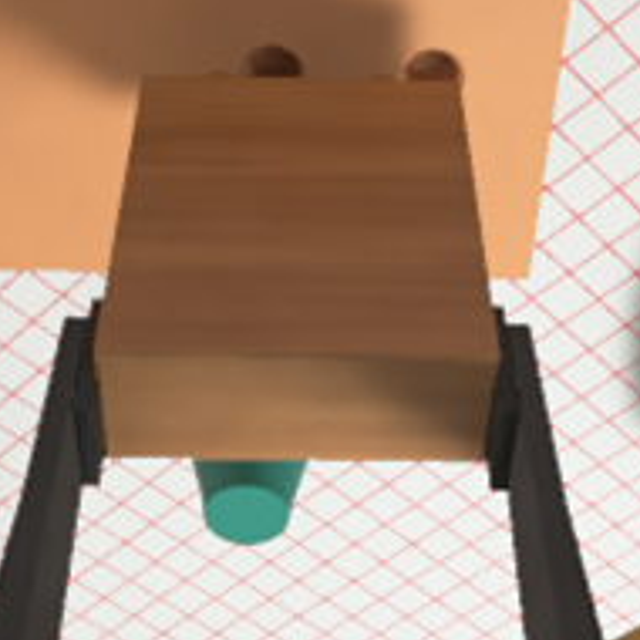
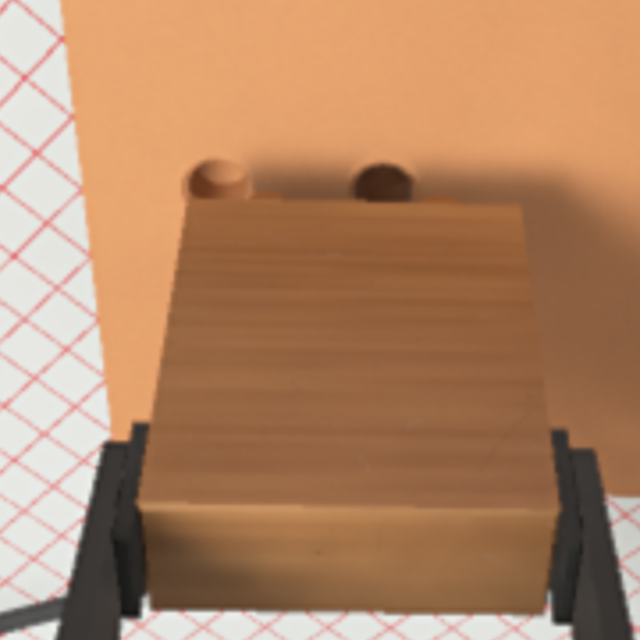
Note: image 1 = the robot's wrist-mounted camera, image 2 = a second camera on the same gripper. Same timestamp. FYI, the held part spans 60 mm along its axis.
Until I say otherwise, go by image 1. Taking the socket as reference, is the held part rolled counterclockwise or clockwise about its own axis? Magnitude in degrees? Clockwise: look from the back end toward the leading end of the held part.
0°
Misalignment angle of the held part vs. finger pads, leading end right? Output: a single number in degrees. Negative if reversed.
0
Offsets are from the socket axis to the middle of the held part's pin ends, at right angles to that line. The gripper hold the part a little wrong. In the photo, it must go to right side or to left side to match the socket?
Right side
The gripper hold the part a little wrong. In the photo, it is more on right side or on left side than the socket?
Left side
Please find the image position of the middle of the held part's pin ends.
(301, 94)
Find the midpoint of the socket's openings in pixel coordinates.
(353, 75)
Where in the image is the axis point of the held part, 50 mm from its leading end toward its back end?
(297, 345)
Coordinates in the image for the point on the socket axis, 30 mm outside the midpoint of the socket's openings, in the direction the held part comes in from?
(357, 209)
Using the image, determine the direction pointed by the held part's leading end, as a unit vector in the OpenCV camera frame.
[-0.01, -0.66, 0.75]
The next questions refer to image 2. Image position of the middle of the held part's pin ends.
(354, 215)
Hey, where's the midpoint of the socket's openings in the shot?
(300, 192)
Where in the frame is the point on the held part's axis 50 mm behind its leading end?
(349, 492)
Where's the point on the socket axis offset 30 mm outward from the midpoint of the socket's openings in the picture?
(291, 335)
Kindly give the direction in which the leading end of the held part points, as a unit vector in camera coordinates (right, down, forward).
[-0.01, -0.68, 0.73]
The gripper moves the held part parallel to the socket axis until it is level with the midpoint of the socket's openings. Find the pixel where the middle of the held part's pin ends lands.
(354, 193)
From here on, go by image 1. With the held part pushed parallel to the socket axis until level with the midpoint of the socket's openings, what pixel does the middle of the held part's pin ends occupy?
(301, 74)
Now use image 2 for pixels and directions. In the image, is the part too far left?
No
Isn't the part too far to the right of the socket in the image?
Yes
